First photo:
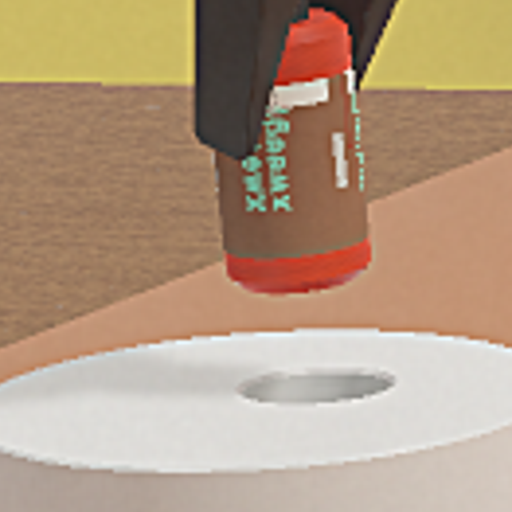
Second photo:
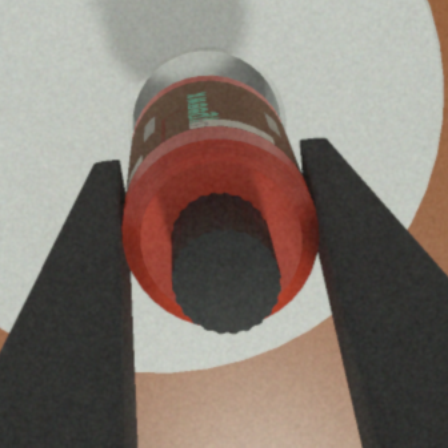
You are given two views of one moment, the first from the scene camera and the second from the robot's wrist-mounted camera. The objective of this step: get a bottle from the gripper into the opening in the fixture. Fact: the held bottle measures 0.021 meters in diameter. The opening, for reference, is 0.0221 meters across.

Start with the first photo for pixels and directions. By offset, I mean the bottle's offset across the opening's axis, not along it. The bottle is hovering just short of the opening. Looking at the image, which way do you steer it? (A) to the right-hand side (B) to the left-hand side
A
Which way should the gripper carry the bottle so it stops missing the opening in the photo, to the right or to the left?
It should carry it to the right.
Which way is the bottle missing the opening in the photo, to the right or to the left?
It's missing it to the left.
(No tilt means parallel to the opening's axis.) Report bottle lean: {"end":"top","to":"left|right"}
{"end":"top","to":"left"}
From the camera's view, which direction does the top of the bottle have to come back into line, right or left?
Right
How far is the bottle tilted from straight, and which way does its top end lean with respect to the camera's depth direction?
2 degrees, top end toward the camera
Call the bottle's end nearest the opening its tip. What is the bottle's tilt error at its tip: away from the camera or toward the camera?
The tip is off by 2° away from the camera.
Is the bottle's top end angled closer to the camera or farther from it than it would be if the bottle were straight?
It's angled closer to the camera.
